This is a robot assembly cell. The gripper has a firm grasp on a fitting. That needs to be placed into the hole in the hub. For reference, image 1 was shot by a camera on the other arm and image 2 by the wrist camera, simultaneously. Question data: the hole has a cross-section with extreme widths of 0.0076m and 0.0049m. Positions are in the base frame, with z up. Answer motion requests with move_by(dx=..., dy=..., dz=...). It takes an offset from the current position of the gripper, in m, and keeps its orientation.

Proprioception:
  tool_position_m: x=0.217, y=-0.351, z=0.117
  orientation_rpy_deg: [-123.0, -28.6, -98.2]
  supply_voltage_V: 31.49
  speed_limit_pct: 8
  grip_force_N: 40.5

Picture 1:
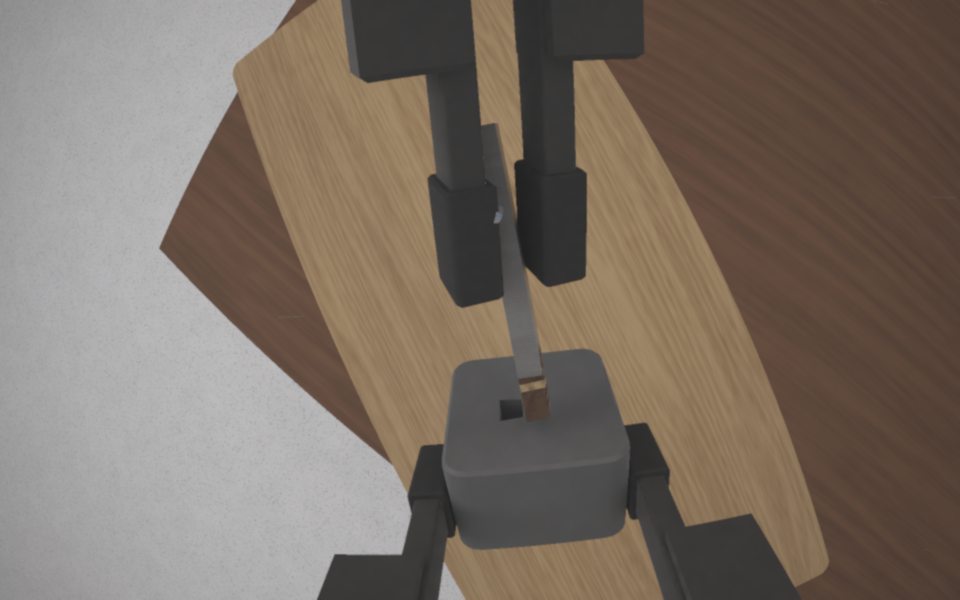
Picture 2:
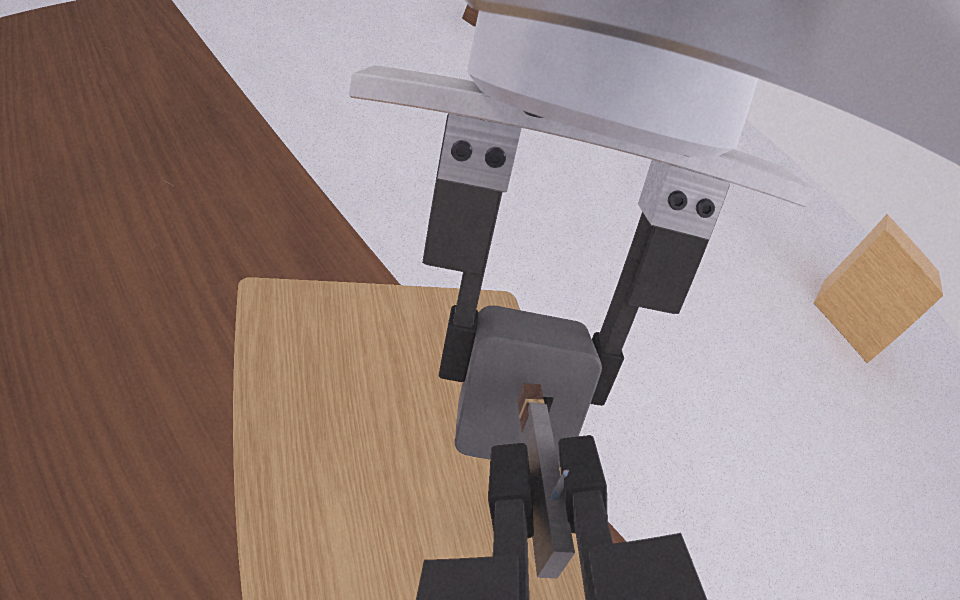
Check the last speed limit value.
8%
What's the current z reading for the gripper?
0.117
